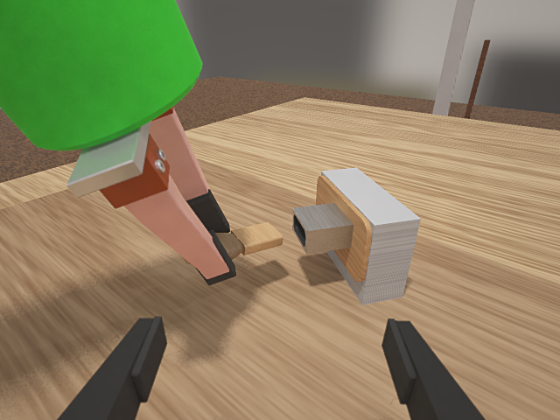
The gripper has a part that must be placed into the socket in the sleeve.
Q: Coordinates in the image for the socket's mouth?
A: (299,230)
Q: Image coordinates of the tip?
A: (274,233)
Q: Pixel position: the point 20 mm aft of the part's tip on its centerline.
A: (249,239)
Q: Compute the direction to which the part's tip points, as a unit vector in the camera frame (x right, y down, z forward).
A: [0.85, -0.18, 0.50]
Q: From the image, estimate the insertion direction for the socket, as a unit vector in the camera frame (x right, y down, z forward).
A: [0.97, -0.12, 0.23]
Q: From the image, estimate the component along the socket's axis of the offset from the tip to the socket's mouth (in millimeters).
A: 14.8
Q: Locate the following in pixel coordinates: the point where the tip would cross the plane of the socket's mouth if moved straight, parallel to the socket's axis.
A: (294,230)
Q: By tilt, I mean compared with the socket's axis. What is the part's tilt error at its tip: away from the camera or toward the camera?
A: The tip is off by 17° away from the camera.
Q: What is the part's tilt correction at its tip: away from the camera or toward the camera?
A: The tip needs 17° toward the camera.
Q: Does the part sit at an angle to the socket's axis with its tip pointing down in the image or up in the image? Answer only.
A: up
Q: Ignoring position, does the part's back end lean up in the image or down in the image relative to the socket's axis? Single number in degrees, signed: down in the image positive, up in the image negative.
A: 5
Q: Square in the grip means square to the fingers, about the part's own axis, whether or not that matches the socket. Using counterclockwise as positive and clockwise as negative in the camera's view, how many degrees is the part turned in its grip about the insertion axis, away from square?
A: +12°
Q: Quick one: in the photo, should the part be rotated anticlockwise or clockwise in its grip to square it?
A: It should be rotated clockwise in its grip.
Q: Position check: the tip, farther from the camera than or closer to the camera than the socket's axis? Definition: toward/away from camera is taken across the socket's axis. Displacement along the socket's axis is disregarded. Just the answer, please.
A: farther
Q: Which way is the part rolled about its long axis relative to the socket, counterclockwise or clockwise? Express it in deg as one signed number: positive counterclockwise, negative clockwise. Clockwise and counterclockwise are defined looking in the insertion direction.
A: -1
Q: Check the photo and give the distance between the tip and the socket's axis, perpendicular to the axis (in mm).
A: 11.0
